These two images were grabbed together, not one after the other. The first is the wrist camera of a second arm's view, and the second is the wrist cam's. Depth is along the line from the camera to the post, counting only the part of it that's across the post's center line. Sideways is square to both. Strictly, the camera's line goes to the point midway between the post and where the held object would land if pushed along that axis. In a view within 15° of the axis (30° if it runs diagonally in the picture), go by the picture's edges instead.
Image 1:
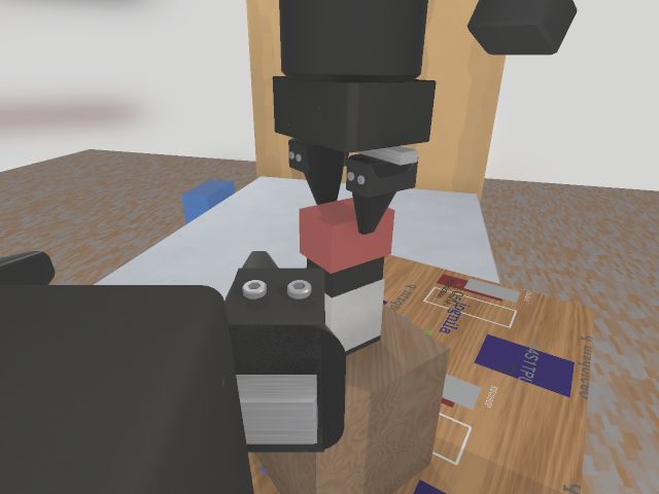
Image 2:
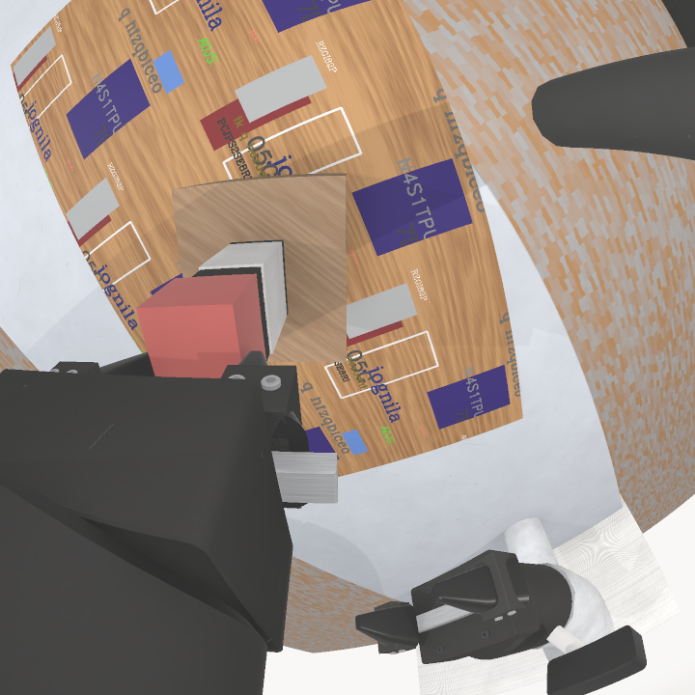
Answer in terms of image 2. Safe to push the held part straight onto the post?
Yes. It's lined up and straight, so slide it straight on.
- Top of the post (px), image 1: (345, 256)
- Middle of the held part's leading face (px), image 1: (345, 253)
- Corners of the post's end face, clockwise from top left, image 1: (306, 256), (357, 241), (384, 256), (332, 273)
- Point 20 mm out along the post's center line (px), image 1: (346, 227)
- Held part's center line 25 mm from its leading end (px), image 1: (346, 216)
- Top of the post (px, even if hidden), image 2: (224, 329)
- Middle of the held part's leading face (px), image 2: (222, 332)
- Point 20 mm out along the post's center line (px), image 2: (207, 354)
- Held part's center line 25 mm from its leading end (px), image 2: (200, 365)
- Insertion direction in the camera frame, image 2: [0.00, -0.49, 0.87]
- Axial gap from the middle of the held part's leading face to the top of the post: 2.0 mm
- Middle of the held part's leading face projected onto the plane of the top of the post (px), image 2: (224, 330)
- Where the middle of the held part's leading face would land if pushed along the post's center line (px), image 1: (345, 256)
